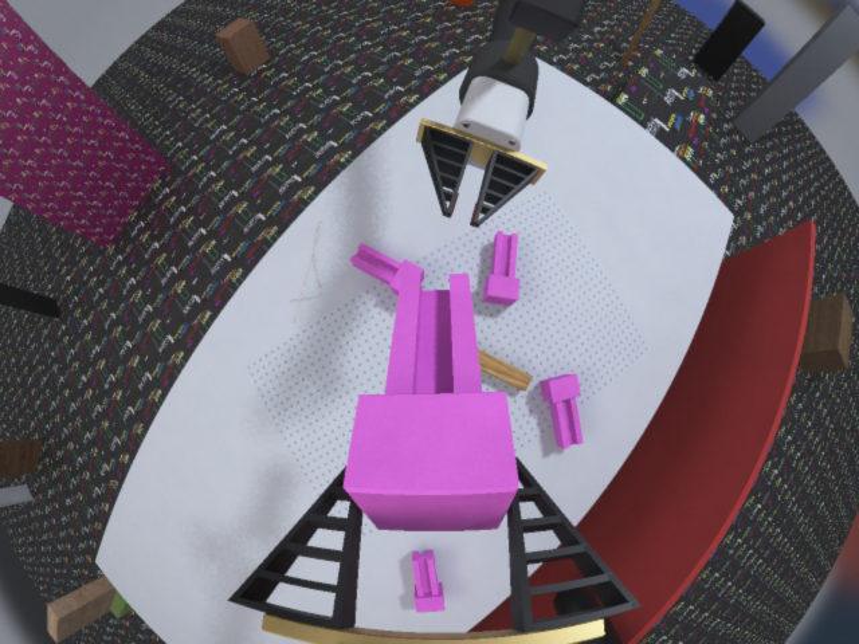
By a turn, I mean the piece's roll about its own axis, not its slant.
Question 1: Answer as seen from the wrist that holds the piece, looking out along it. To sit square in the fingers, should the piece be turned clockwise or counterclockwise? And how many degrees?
2° clockwise
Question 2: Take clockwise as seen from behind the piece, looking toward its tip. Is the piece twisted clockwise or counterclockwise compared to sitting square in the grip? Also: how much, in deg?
2° counterclockwise
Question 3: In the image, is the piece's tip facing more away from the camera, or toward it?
Away
